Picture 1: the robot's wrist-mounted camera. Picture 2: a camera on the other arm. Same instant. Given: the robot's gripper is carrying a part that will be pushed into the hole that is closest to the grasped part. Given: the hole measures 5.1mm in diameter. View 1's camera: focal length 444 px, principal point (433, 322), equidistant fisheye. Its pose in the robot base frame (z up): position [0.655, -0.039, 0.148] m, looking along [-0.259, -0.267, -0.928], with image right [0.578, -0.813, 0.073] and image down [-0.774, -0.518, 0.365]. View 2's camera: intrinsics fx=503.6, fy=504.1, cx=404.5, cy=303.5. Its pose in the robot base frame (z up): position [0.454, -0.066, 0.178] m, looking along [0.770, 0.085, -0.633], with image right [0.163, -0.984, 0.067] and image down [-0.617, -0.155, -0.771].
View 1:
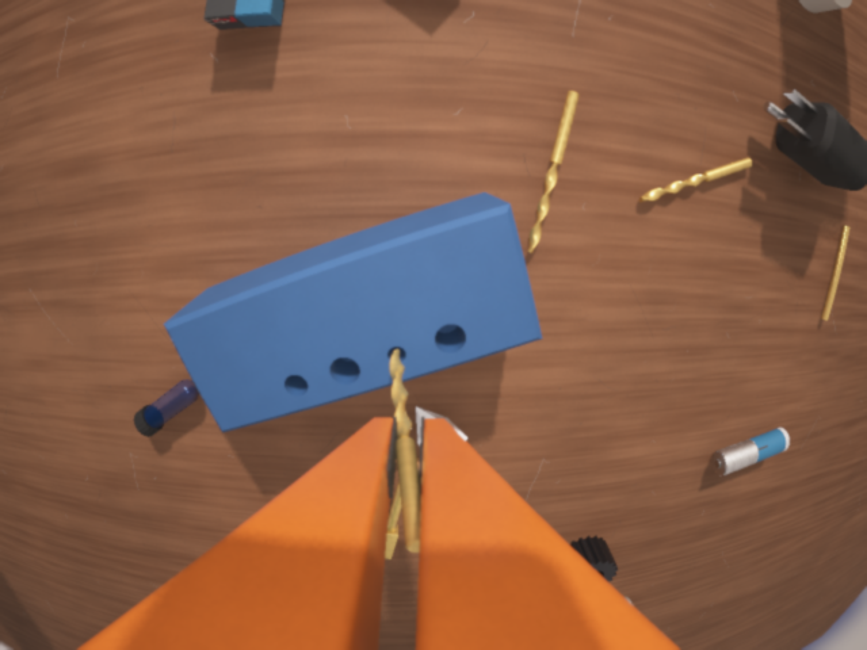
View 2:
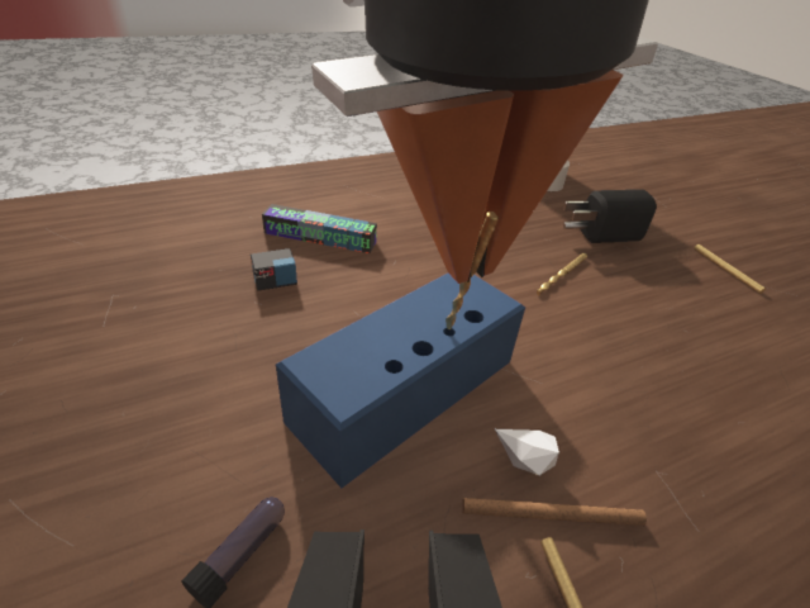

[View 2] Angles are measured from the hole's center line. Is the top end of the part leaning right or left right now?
Right
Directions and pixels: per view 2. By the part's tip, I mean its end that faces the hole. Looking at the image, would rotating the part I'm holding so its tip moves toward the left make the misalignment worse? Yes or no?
Yes
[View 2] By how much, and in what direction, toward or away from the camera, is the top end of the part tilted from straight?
7° toward the camera
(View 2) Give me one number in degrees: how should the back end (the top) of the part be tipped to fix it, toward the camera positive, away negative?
-7°
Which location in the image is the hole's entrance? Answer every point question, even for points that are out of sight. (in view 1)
(396, 355)
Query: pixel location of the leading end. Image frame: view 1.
(395, 355)
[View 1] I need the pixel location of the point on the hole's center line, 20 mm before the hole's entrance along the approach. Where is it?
(396, 391)
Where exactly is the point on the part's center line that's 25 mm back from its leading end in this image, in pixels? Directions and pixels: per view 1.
(402, 419)
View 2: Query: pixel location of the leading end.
(448, 325)
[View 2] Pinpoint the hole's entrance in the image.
(449, 331)
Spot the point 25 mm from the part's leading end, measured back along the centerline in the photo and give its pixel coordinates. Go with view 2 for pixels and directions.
(465, 284)
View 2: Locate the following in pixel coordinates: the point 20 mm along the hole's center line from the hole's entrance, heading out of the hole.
(455, 294)
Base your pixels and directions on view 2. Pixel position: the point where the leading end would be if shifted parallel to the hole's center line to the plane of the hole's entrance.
(447, 330)
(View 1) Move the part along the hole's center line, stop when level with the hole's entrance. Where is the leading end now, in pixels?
(395, 351)
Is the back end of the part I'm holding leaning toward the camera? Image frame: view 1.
No.
